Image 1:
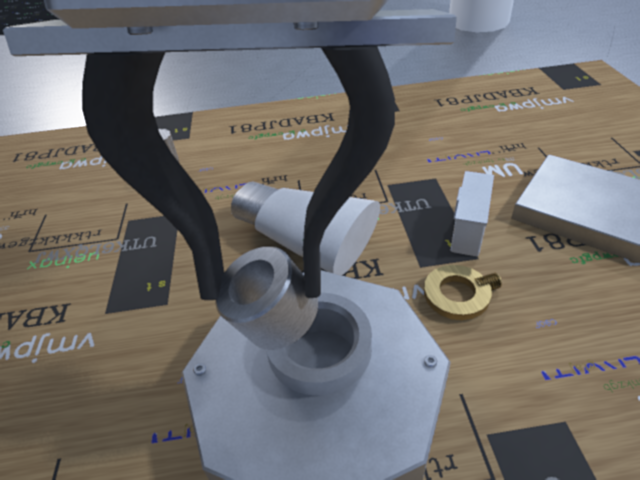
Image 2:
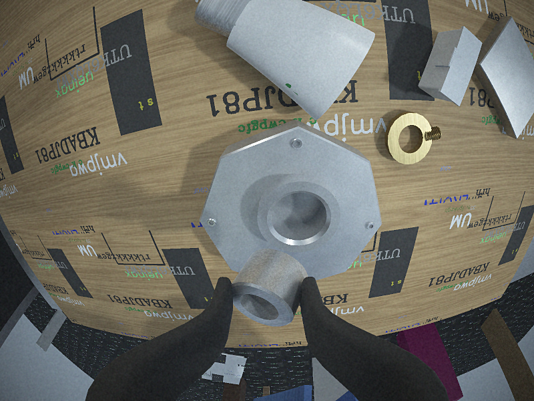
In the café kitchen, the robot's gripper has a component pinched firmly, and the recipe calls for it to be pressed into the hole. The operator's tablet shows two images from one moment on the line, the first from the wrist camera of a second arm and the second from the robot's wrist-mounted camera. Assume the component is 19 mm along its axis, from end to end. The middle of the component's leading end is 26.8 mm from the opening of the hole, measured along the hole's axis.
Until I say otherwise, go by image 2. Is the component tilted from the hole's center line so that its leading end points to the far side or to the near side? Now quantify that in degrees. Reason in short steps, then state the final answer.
Leading end at (277, 272)
10 mm back along its center line: (268, 290)
If it were straight, that would be at (277, 290)
The difference has a component of 1.0 px to the far side
At about 1.64 px/mm, that's 1.0 / 1.64 = 0.6 mm
Its rear end leans asin(0.6 / 10) = 3° that way, so its leading end points to the near side
Answer: 3° to the near side

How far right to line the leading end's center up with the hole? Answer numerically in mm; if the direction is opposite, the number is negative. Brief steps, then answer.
Leading end at (277, 272), hole at (299, 220)
Gap along the axis ≈ 26.8 mm
Pushed straight in, it lands at (277, 235)
Its miss has a component of 22.2 px left
Scale that way ≈ 2.0 px/mm
Offset = 22.2 / 2.0 = 11.1 mm
Answer: 11.1

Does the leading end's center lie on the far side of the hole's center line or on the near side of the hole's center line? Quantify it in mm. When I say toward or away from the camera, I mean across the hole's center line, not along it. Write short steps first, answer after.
Image 2: leading end at (277, 272), hole at (299, 220)
Image 1: leading end at (281, 311), hole at (317, 333)
Let g be the gap along the axis, d the offset away from image 2's camera, and s the offset to the right in image 2
s ≈ -11.1 mm
In image 2 it looks 21.0 mm out along the axis: 0.54 g + 0.84 d + 0.07 s = 21.0
In image 1 it looks 8.6 mm out along the axis: 0.58 g - 0.81 d - 0.01 s = 8.6
Solving: g = 26.8 mm, d = 8.7 mm
Answer: 8.7 mm to the far side

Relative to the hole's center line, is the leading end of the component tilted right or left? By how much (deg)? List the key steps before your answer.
Leading end at (277, 272)
10 mm back along its center line: (268, 290)
If it were straight, that would be at (277, 290)
The difference has a component of 9.3 px left
At about 2.52 px/mm, that's 9.3 / 2.52 = 3.7 mm
Its rear end leans asin(3.7 / 10) = 22° that way, so its leading end points right
Answer: 22° right
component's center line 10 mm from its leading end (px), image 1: (266, 296)
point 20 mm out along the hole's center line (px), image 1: (313, 300)
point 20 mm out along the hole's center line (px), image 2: (302, 245)
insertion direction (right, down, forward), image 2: [0.04, -0.47, 0.88]
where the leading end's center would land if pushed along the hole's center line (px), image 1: (290, 356)

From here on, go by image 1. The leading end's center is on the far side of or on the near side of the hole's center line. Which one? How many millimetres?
8.0 mm to the near side

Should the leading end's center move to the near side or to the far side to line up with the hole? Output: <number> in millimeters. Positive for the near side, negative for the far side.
-8.0
